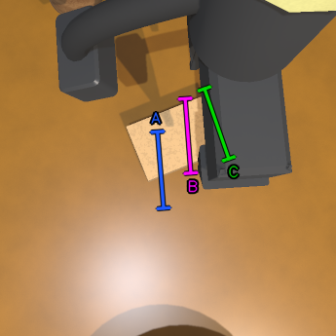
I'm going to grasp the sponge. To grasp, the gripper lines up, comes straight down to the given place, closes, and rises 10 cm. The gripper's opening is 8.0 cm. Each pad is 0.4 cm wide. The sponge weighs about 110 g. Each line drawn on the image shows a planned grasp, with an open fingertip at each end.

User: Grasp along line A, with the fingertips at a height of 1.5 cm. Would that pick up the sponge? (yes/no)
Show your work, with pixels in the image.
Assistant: Open fingertips: (157, 131) and (163, 208)
Way in: a finger hits the sponge at (154, 124).
Answer: no
